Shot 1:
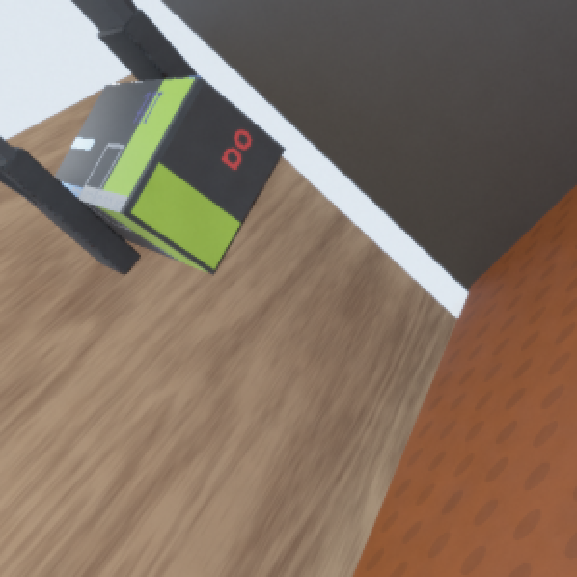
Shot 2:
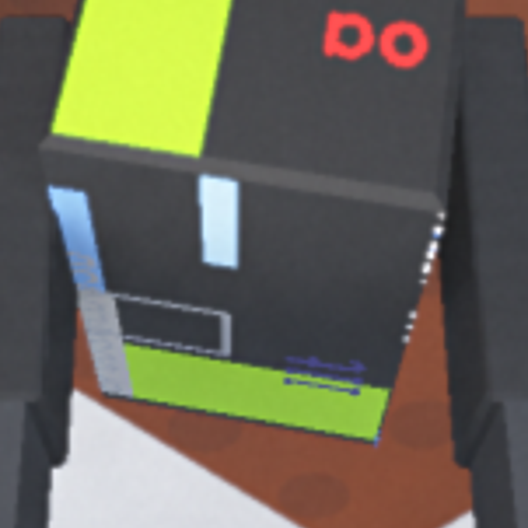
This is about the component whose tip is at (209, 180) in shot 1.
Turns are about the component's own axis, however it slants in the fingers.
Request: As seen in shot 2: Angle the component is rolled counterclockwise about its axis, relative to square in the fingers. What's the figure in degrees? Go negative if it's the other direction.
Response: -10

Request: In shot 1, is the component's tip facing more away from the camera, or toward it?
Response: toward

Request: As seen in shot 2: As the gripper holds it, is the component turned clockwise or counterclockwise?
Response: clockwise
